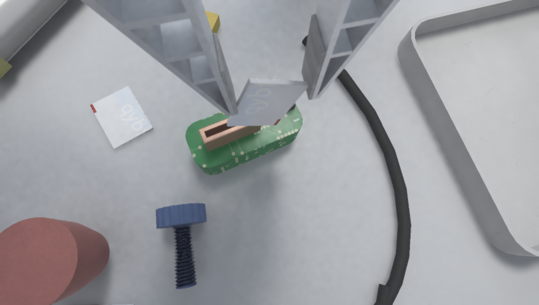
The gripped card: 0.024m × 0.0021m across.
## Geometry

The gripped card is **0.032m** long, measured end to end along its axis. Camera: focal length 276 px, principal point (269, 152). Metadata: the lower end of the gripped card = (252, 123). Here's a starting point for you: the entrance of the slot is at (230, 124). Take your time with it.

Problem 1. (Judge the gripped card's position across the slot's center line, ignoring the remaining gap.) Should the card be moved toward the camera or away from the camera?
away from the camera
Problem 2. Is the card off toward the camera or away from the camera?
toward the camera
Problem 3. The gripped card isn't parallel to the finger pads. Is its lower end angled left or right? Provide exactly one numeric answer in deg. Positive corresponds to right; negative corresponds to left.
-25
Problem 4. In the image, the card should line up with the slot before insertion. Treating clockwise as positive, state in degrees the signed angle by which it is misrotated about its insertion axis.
+13°
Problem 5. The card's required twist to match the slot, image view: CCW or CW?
CCW
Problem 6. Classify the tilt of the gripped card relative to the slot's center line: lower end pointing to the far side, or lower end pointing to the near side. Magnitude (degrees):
near side, 7°
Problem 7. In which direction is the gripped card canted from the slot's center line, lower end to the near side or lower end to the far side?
near side
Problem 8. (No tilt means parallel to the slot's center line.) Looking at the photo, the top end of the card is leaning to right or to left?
right
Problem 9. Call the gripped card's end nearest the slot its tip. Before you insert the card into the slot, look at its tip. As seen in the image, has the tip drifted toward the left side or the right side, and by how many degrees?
The left side, 19 degrees
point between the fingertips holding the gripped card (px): (270, 92)
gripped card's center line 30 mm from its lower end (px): (278, 85)
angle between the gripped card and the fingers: 26°
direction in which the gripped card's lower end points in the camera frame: [-0.37, 0.39, 0.84]
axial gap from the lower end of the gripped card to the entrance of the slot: 5.9 mm
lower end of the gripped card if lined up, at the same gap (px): (229, 120)
